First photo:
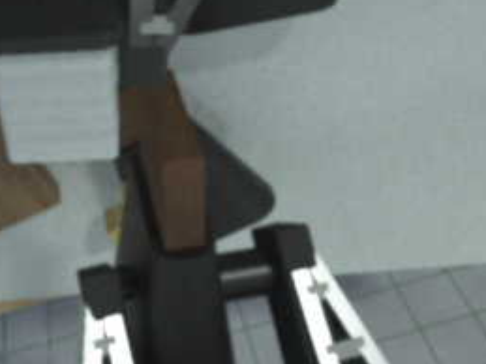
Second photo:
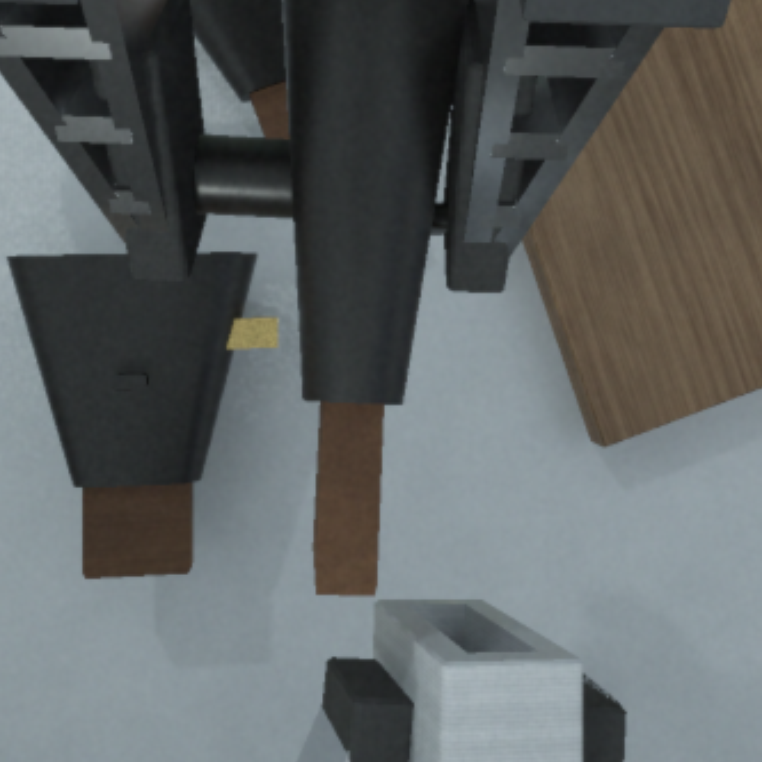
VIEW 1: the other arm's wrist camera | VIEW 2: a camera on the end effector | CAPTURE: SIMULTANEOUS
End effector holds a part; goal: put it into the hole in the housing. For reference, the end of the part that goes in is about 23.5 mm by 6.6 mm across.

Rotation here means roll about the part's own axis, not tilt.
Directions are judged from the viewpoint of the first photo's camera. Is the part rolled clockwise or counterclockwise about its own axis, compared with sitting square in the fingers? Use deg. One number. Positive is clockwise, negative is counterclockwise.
5

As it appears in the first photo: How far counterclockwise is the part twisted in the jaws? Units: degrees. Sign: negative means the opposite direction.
-5

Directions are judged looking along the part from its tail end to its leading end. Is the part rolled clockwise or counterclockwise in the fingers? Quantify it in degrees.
Counterclockwise, 5°

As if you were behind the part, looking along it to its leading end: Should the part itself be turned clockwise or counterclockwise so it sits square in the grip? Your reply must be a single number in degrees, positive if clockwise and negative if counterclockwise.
5
